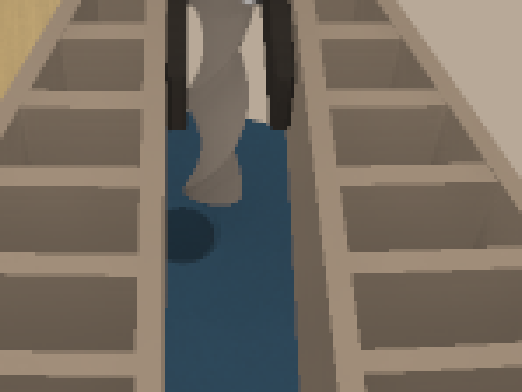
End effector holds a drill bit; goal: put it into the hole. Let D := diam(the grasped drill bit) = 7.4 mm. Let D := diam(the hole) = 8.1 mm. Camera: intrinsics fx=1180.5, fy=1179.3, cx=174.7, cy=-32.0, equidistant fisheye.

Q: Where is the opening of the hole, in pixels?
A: (182, 230)

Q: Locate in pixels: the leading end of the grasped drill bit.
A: (212, 193)

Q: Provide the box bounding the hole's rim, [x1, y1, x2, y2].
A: [149, 204, 214, 258]

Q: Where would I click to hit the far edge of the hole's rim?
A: (183, 203)

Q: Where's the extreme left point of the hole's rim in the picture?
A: (149, 229)

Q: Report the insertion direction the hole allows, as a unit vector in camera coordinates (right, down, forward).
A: [0.00, 0.71, 0.71]

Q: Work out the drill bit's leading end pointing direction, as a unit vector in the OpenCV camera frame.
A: [0.00, 0.71, 0.71]

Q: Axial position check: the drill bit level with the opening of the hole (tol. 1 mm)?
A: Yes

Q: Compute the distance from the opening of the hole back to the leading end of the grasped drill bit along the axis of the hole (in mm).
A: 0.2

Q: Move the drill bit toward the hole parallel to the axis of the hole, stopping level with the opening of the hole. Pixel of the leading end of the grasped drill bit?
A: (212, 194)

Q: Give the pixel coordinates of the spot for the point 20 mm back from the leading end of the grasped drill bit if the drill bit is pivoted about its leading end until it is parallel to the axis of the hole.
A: (216, 94)

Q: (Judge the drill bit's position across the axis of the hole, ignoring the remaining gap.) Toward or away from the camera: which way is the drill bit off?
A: Away from the camera

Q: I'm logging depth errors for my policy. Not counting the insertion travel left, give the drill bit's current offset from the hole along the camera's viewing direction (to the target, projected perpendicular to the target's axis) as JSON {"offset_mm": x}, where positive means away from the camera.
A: {"offset_mm": 5.6}

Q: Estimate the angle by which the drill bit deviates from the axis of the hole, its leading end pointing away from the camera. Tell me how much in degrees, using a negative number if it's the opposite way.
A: 0

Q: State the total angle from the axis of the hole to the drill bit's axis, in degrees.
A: 0
